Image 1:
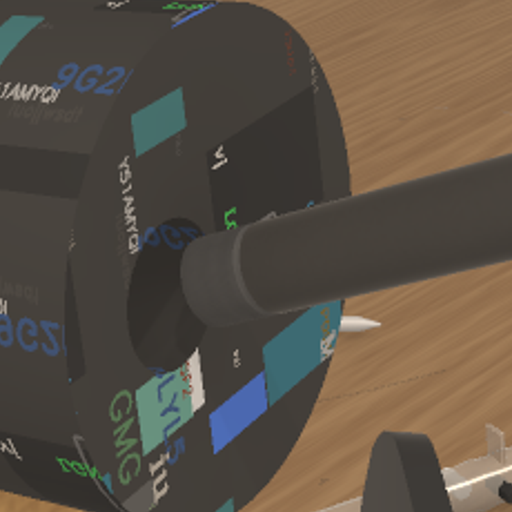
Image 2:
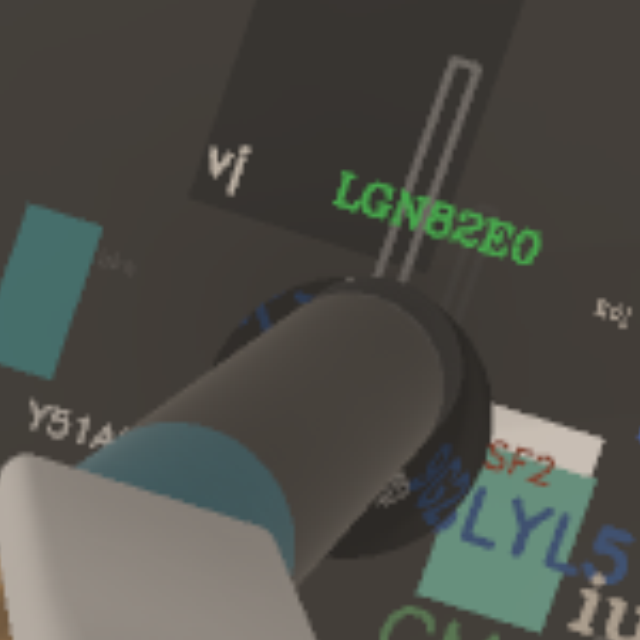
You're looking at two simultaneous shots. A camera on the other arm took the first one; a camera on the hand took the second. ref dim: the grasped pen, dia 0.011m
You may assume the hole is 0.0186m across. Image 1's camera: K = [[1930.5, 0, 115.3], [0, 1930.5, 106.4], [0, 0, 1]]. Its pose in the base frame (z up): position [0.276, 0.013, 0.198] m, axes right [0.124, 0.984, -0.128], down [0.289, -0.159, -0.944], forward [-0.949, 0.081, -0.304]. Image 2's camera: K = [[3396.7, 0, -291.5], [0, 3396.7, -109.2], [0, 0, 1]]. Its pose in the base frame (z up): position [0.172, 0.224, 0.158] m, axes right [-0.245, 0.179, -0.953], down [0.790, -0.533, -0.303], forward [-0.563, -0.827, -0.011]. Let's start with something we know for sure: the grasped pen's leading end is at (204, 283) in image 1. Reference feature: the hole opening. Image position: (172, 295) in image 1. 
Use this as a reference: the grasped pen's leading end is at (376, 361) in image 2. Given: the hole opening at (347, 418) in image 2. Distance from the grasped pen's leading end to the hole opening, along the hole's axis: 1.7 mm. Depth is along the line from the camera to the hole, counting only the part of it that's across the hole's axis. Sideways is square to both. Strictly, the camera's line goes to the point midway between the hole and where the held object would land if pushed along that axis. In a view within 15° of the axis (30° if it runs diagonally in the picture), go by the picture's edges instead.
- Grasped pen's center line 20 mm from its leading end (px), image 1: (339, 250)
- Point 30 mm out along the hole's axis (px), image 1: (400, 331)
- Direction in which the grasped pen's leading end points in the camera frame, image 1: [-0.73, 0.25, 0.64]
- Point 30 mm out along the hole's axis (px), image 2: (431, 575)
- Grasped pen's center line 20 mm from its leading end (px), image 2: (320, 411)
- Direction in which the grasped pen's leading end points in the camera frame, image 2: [0.35, -0.01, 0.94]
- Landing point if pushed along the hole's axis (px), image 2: (372, 354)
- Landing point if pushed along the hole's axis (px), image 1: (192, 281)
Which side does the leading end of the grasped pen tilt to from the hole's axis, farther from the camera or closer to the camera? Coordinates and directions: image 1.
Farther
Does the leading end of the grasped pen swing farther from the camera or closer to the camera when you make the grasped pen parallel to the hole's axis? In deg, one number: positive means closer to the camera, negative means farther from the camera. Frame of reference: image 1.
9
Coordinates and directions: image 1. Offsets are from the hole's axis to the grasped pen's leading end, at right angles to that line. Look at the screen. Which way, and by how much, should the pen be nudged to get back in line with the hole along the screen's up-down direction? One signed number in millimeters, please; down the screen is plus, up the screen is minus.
+2.0 mm
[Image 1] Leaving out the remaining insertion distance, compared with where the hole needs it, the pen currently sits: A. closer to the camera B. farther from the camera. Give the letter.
B
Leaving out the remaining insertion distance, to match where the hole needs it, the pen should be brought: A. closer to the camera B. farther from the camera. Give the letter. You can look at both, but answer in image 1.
A
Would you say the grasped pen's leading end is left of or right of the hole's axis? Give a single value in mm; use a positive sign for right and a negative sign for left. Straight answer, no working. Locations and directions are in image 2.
3.4
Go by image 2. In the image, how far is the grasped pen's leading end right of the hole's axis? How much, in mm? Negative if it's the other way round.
3.4
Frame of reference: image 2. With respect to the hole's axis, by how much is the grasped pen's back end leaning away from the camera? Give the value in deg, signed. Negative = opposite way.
-15
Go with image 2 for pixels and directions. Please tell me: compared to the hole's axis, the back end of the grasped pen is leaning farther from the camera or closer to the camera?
Closer
